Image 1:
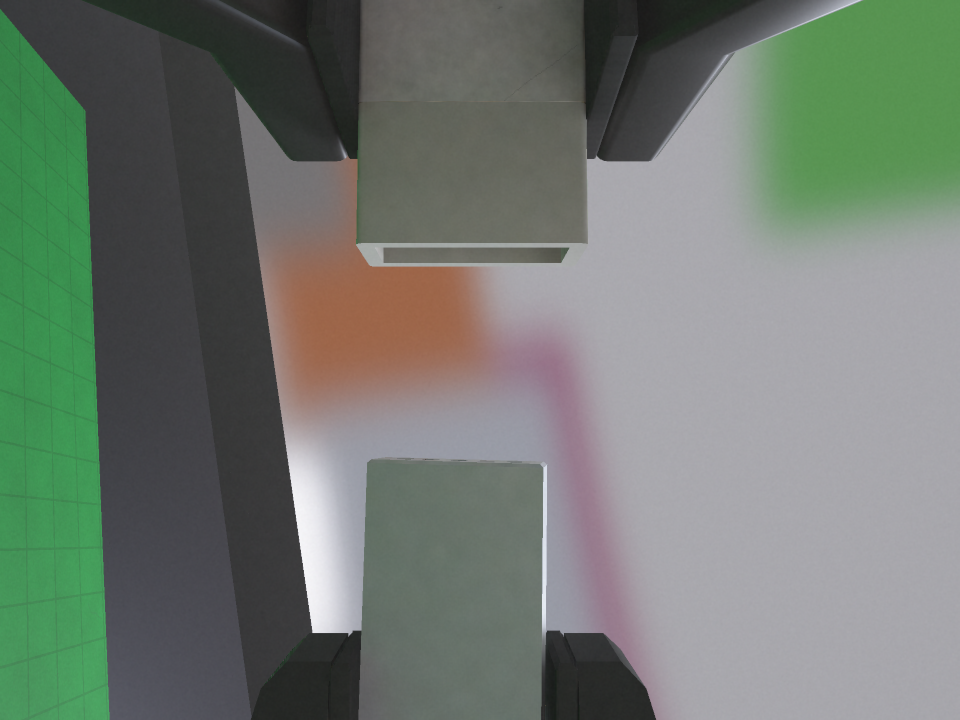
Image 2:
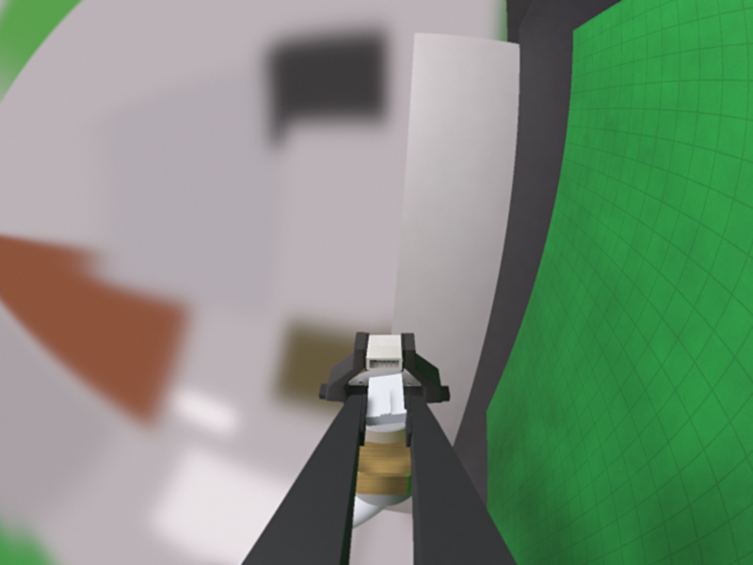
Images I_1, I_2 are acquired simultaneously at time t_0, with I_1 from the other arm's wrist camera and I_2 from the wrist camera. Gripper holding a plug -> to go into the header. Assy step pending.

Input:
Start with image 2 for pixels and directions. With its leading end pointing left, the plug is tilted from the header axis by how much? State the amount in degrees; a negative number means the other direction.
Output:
1
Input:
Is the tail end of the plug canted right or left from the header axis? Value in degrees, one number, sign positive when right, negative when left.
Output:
1
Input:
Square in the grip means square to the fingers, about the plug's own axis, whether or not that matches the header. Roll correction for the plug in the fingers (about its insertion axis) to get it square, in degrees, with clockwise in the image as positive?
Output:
10°
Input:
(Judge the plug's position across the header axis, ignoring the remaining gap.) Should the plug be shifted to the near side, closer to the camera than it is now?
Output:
No
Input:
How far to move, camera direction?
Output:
3.8 mm away from the camera.
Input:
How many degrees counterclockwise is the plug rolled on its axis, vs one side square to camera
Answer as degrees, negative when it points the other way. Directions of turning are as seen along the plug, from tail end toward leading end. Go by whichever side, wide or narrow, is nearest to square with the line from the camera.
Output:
9
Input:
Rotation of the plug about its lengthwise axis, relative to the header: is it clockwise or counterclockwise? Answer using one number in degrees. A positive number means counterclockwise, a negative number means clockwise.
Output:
10
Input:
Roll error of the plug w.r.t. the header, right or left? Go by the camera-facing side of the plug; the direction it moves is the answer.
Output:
left
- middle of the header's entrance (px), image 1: [472, 255]
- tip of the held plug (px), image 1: [458, 460]
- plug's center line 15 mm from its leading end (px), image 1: [455, 633]
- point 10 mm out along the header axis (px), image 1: [472, 370]
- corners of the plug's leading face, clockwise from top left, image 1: [367, 459], [383, 456], [547, 461], [543, 464]
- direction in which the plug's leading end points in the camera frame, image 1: [0.02, -0.99, 0.10]
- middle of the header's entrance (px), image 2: [384, 364]
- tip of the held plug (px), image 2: [386, 379]
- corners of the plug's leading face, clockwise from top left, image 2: [369, 377], [401, 373], [402, 381], [371, 385]
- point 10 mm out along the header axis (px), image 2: [383, 375]
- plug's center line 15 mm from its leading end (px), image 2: [386, 400]
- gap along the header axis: 17.8 mm
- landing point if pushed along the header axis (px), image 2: [386, 358]
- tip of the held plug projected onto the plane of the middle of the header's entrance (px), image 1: [459, 265]
